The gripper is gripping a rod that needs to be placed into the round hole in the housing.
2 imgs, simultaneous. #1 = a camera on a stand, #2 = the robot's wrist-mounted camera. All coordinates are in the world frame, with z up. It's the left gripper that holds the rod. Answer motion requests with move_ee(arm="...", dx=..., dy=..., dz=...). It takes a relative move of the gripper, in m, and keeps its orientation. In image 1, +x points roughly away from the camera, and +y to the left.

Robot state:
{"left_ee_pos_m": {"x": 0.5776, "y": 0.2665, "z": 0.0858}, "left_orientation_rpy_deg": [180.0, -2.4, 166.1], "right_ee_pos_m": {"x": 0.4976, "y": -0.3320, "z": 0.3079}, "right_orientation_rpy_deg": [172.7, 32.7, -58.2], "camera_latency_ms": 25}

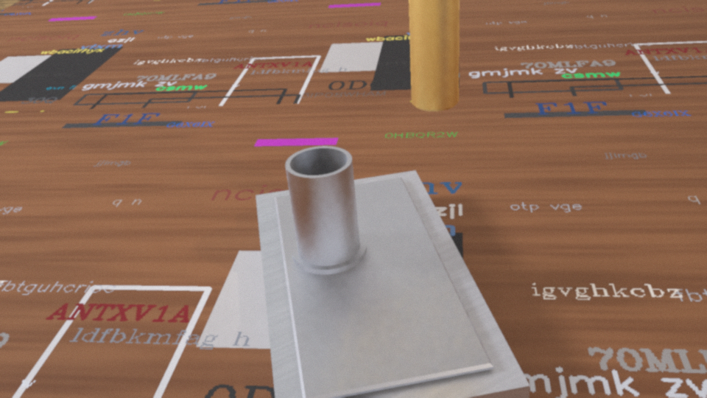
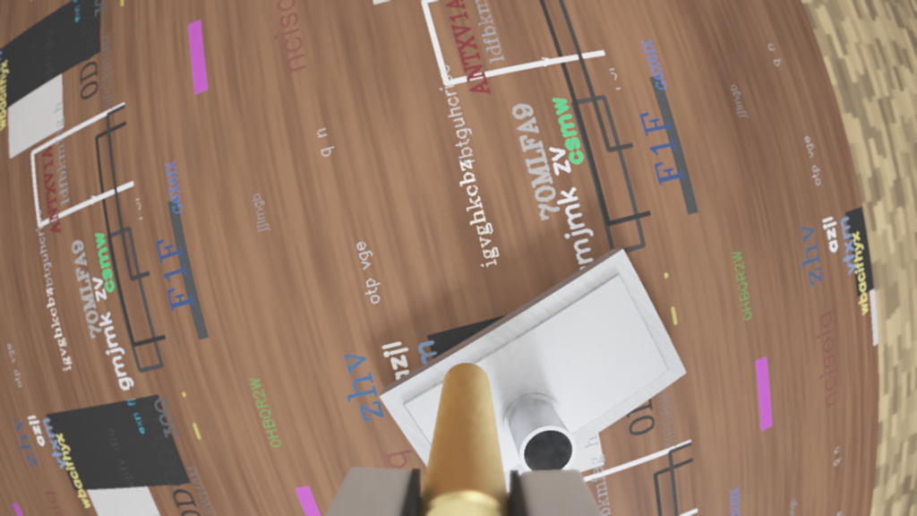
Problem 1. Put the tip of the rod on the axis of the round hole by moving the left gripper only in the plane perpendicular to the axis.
move_ee(arm="left", dx=-0.0215, dy=0.0342, dz=0.0000)
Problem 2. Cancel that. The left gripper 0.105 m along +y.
move_ee(arm="left", dx=0.0000, dy=0.1050, dz=0.0000)
